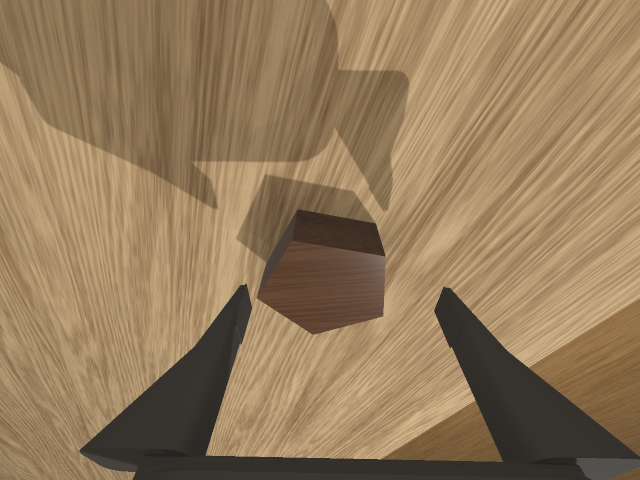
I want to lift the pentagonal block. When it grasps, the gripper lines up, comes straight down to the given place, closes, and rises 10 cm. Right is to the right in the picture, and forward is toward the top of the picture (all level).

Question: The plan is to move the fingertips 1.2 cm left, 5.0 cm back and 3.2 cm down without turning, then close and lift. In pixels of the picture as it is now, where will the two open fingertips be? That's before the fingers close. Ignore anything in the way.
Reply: (255, 310) and (384, 312)

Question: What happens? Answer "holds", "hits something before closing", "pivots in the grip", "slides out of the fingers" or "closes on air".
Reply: slides out of the fingers

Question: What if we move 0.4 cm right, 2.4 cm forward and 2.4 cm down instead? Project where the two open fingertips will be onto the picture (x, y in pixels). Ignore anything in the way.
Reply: (261, 224) and (441, 226)

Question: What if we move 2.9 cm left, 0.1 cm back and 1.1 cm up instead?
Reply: (177, 315) and (378, 318)
